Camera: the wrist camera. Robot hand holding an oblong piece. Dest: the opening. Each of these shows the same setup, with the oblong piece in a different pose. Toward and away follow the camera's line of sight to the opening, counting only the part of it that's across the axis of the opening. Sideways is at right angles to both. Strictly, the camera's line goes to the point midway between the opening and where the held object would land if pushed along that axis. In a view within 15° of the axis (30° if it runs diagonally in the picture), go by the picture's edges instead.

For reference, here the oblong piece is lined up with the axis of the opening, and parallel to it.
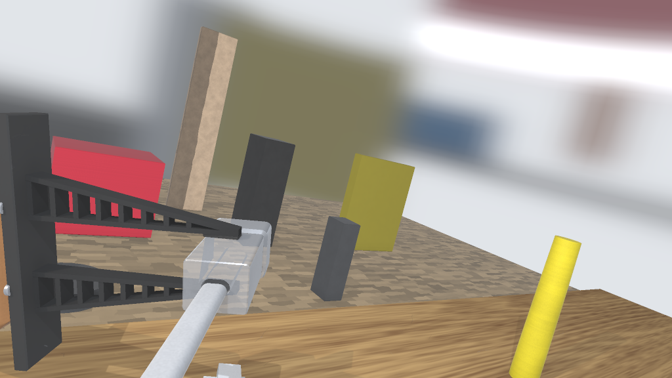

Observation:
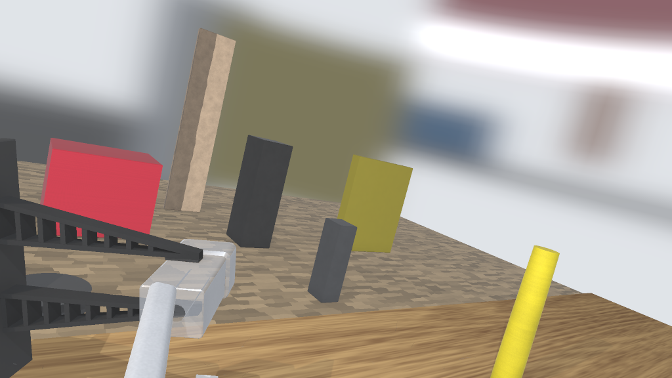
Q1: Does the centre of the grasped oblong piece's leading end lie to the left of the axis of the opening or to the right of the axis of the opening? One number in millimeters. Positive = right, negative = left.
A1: -7
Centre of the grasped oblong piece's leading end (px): [162, 290]
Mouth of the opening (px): [171, 312]
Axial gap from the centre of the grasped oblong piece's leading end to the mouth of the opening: 7 mm

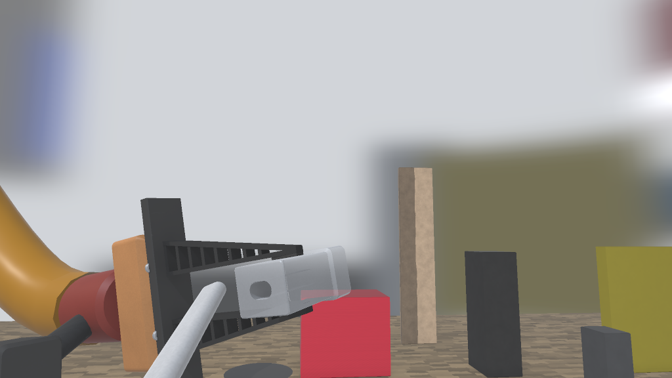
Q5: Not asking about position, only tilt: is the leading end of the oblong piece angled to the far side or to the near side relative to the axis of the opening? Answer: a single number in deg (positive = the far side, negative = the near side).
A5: 24
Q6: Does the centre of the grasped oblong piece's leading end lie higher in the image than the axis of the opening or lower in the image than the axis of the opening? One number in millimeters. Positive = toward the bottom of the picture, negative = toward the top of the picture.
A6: -4
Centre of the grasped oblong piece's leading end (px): [214, 290]
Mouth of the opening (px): [260, 290]
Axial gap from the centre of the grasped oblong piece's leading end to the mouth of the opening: 15 mm
